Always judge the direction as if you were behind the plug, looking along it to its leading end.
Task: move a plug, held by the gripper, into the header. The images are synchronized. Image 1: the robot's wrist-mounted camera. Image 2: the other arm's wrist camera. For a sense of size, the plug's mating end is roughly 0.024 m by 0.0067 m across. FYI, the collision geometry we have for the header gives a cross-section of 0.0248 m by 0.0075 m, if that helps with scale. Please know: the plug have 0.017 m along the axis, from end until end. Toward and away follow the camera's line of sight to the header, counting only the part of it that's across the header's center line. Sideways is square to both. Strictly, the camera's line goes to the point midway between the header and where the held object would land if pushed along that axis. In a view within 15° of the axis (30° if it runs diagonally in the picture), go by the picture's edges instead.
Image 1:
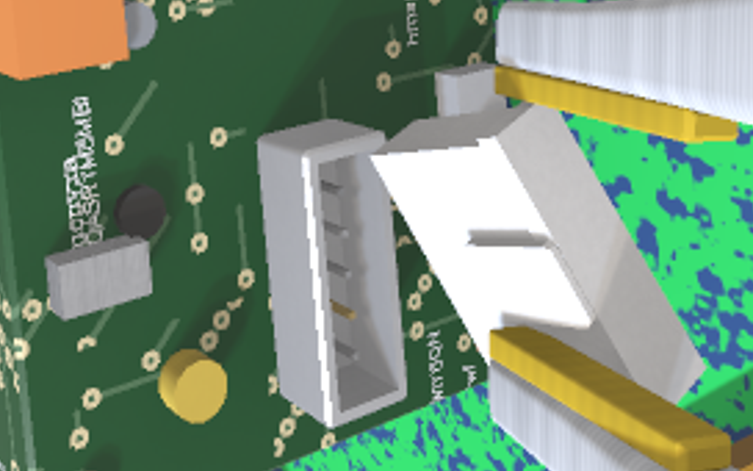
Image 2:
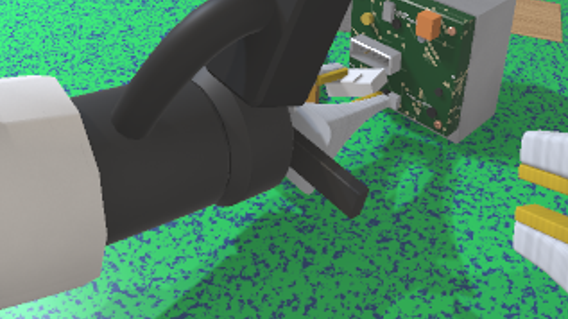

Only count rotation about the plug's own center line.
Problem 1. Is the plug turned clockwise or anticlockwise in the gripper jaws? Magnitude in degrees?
Anticlockwise, 27°
